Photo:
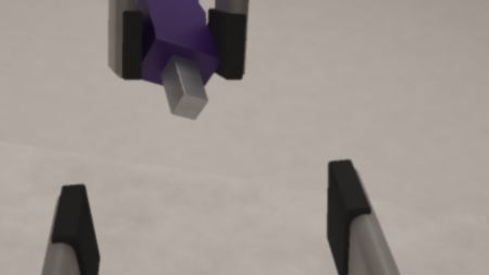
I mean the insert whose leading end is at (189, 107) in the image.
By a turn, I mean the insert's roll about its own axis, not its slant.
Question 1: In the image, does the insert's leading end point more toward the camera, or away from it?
Toward

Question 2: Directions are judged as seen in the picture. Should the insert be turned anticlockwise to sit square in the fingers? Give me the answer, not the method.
Yes
